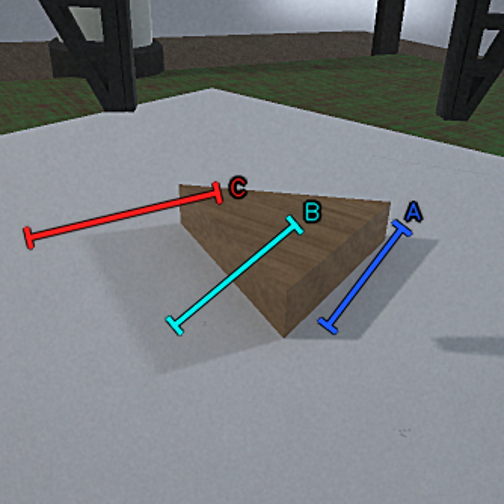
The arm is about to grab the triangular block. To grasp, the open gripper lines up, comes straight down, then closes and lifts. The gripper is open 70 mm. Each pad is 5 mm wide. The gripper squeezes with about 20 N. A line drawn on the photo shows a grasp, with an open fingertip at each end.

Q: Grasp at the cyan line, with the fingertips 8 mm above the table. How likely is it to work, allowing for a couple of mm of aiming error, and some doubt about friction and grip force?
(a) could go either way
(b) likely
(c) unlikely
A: c
